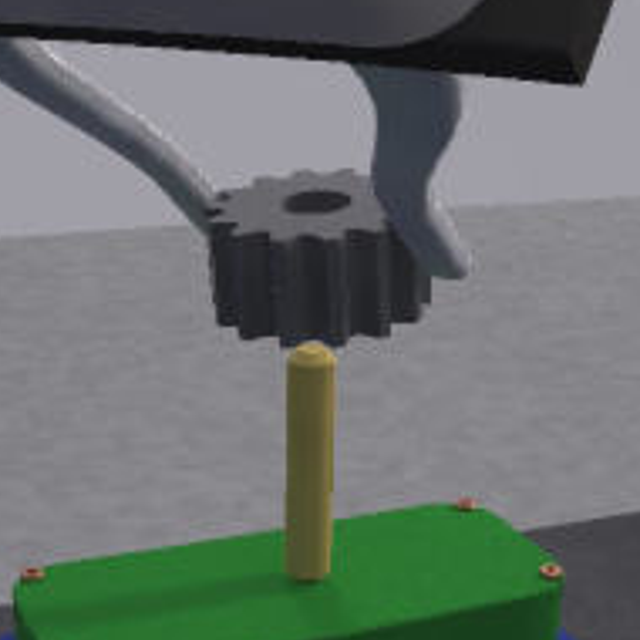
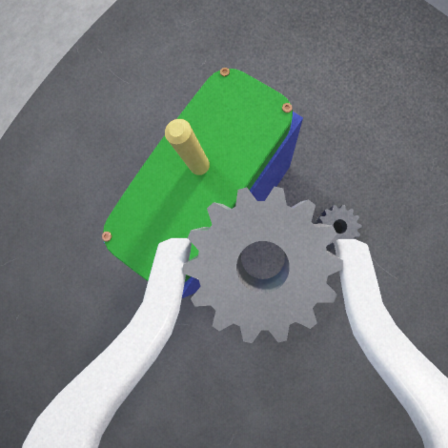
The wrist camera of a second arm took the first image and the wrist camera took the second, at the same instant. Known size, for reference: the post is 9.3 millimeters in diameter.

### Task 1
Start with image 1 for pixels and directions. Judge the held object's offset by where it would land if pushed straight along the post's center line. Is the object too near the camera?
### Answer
Yes
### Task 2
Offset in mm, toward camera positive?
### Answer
52 mm
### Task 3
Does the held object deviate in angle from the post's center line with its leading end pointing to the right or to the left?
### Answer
Right
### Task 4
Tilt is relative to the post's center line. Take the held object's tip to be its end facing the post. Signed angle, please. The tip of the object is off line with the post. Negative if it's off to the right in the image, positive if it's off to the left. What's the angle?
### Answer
-4.3°
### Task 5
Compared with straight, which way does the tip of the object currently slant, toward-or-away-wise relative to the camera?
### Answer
Away from the camera
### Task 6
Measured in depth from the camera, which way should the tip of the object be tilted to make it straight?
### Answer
Toward the camera
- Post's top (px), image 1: [311, 348]
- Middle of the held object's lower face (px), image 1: [322, 303]
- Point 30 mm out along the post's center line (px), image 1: [314, 193]
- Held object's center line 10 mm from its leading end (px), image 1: [318, 241]
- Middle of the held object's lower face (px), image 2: [263, 257]
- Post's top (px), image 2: [176, 129]
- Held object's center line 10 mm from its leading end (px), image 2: [263, 263]
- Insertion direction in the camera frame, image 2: [0.01, 0.12, 0.99]
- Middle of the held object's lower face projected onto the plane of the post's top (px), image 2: [263, 258]
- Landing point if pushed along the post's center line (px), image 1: [319, 451]
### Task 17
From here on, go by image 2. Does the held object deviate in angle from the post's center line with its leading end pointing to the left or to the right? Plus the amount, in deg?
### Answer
Right, 0.1°
